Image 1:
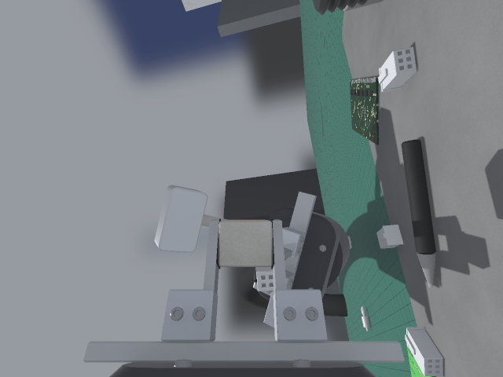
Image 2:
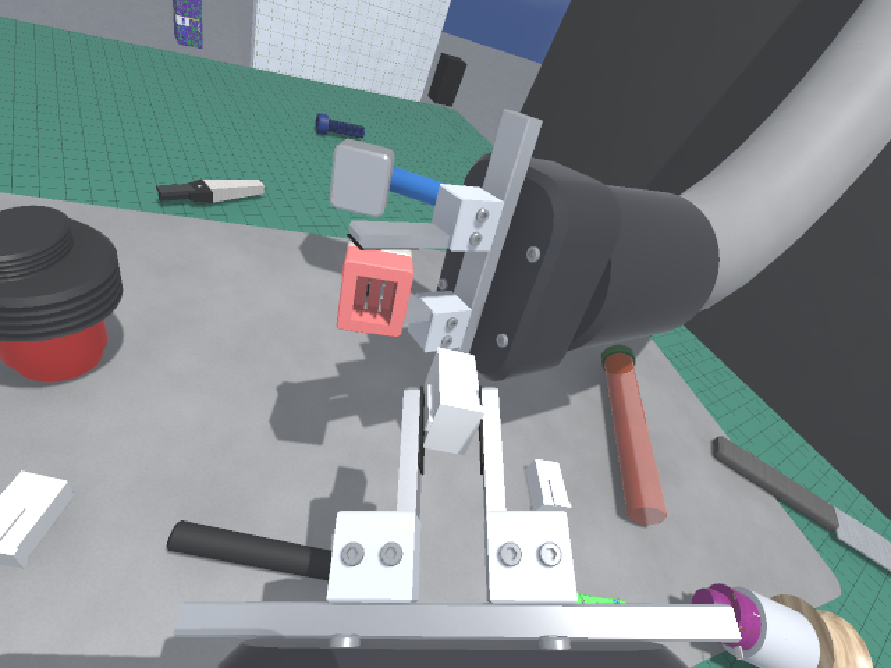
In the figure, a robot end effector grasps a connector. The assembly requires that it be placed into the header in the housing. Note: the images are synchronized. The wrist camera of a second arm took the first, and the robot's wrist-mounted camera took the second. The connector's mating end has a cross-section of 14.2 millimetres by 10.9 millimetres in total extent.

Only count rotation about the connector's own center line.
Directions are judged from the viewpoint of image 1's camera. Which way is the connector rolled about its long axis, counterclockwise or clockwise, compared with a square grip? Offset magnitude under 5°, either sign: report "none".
Counterclockwise
